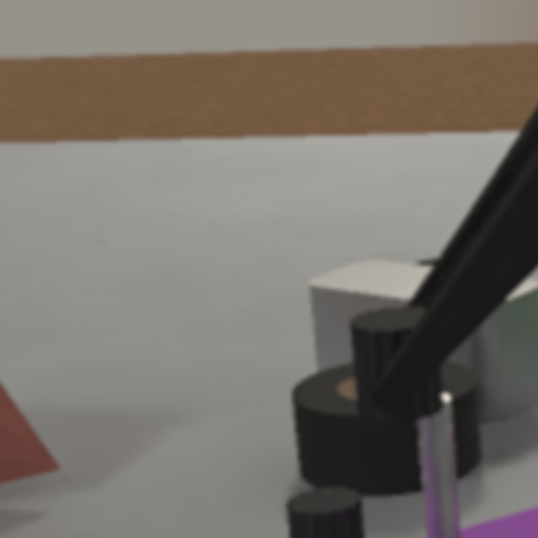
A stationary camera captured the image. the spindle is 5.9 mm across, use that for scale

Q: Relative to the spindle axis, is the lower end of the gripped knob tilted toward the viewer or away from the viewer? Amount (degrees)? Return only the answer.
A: 0°
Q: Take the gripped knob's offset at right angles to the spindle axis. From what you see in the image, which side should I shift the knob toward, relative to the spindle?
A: The right
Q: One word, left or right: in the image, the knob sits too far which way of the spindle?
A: left
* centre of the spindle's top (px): (433, 398)
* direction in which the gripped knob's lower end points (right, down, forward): [0.06, 0.96, 0.28]
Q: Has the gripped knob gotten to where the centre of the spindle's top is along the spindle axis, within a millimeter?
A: yes
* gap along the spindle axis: 0.2 mm
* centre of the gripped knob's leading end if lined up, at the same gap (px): (433, 397)
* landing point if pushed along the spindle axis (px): (400, 410)
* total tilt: 0°
